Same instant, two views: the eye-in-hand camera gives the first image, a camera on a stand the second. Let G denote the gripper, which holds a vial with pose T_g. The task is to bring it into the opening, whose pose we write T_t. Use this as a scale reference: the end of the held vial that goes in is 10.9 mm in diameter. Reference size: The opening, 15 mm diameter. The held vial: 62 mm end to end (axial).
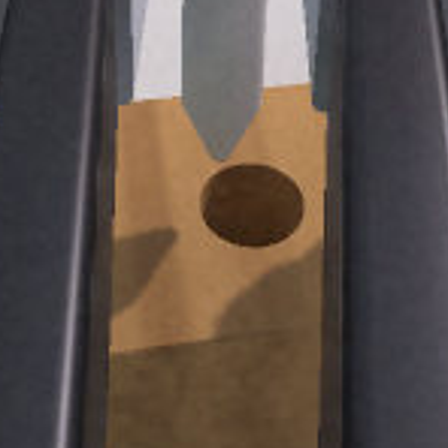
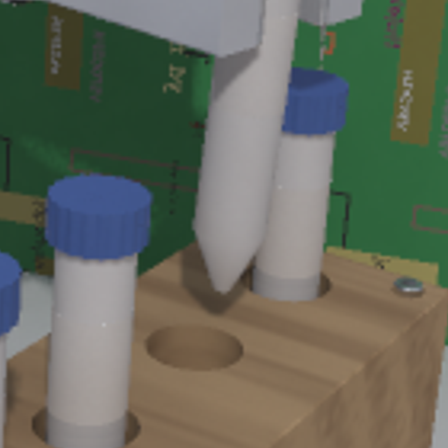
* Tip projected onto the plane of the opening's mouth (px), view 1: (218, 199)

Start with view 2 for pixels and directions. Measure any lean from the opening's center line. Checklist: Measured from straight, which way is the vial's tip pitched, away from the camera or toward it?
The tip is pitched 2° away from the camera.
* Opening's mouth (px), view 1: (251, 203)
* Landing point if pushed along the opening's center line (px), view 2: (217, 338)
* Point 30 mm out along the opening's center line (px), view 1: (260, 36)
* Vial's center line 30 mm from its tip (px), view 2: (247, 105)
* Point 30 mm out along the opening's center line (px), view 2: (209, 163)

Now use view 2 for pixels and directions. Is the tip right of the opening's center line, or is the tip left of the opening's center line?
Right

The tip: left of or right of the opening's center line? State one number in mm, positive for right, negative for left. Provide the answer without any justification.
+3.4

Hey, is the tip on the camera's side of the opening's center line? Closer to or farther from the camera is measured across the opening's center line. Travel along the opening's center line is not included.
No

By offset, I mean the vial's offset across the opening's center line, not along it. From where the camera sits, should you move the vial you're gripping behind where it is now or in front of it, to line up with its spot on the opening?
In front
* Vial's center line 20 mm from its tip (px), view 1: (223, 36)

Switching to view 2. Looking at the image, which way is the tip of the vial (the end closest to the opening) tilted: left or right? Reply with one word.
left

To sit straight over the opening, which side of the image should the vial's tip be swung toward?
Right
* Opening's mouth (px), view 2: (194, 347)
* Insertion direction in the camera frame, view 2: [-0.09, 0.93, 0.36]
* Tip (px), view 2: (222, 287)
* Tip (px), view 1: (219, 155)
